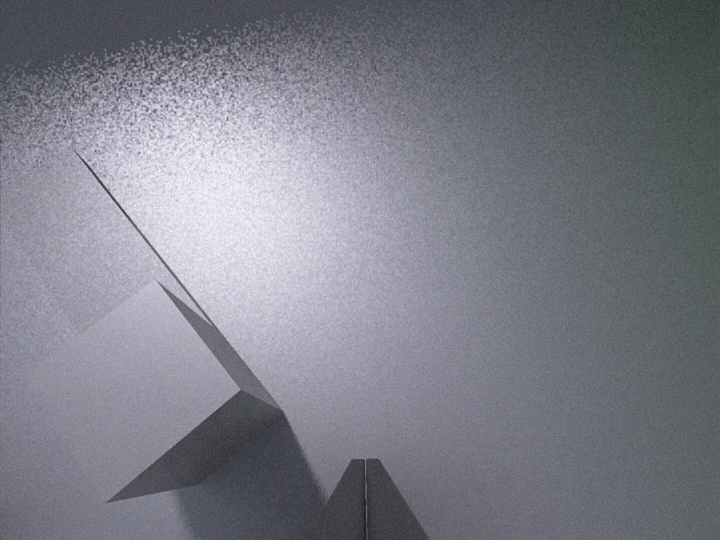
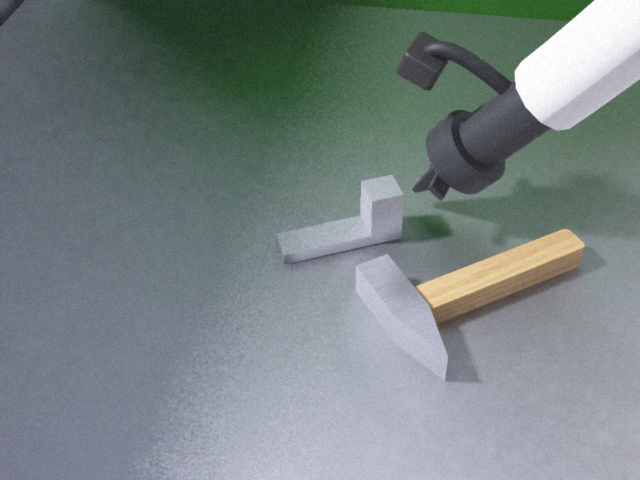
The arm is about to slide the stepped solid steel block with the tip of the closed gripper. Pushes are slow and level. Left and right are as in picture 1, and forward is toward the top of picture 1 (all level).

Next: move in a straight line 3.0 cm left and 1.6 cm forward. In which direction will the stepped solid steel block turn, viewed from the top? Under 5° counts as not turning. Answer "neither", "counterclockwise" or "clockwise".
neither

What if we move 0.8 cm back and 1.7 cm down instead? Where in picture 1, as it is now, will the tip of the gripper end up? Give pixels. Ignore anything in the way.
(365, 495)

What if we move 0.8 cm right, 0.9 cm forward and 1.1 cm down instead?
(394, 429)

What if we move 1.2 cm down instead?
(365, 465)
